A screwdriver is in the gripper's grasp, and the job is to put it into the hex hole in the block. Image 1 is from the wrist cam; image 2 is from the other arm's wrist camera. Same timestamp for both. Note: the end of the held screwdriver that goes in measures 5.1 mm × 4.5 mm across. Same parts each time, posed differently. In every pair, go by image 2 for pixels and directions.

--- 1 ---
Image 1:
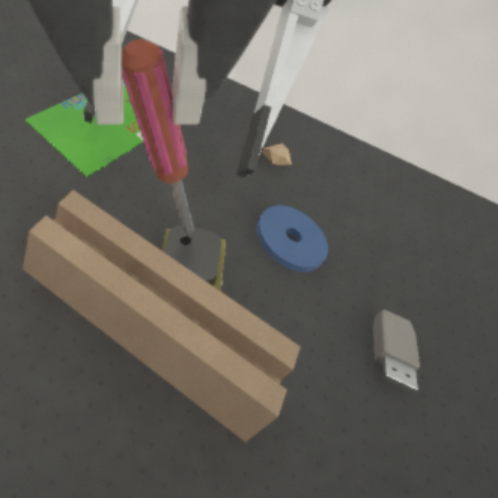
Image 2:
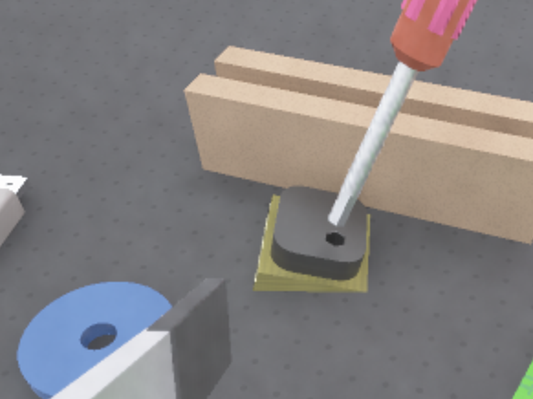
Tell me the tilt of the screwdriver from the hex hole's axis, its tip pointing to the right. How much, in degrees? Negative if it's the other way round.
-10

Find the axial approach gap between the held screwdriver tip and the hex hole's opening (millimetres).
6.9 mm

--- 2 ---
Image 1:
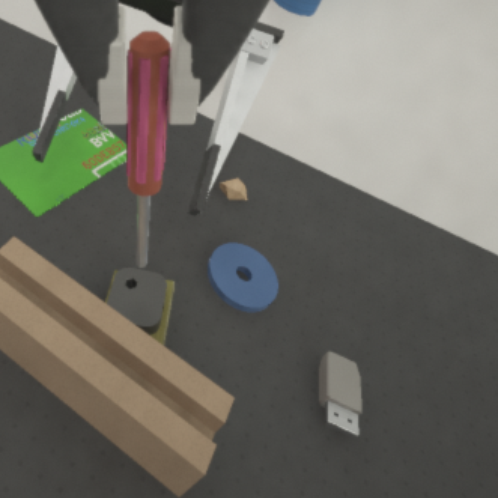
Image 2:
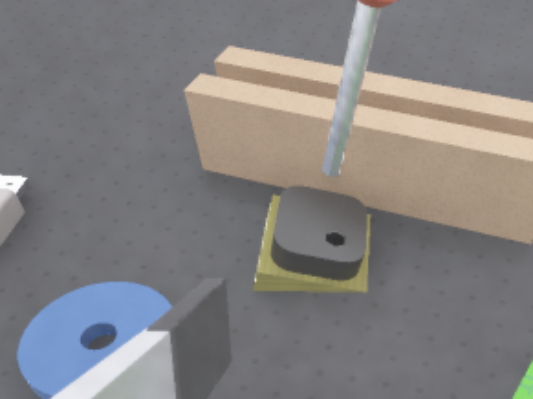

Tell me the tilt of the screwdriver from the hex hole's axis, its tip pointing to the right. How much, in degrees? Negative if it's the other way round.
0

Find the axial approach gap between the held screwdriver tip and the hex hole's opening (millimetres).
20.4 mm

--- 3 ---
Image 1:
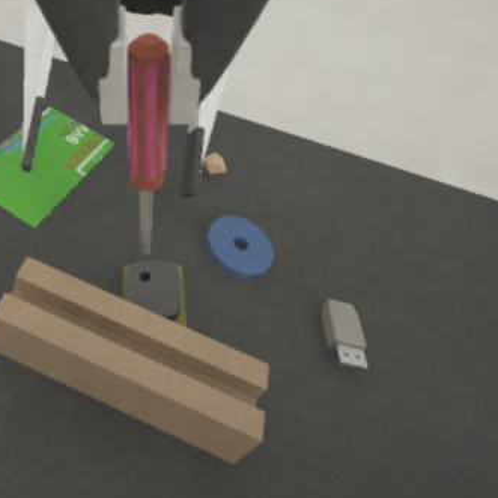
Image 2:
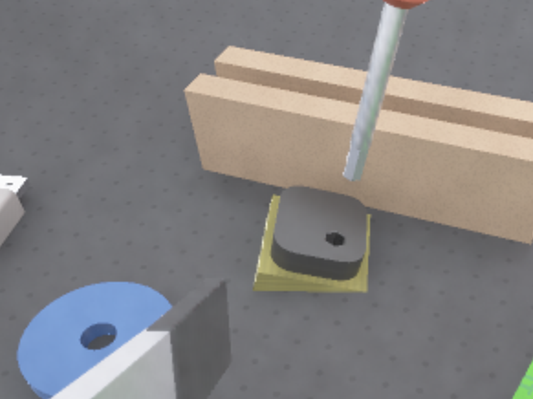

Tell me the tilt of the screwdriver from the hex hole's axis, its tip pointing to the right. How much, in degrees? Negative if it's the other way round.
0

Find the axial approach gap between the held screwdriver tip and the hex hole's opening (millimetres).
22.4 mm
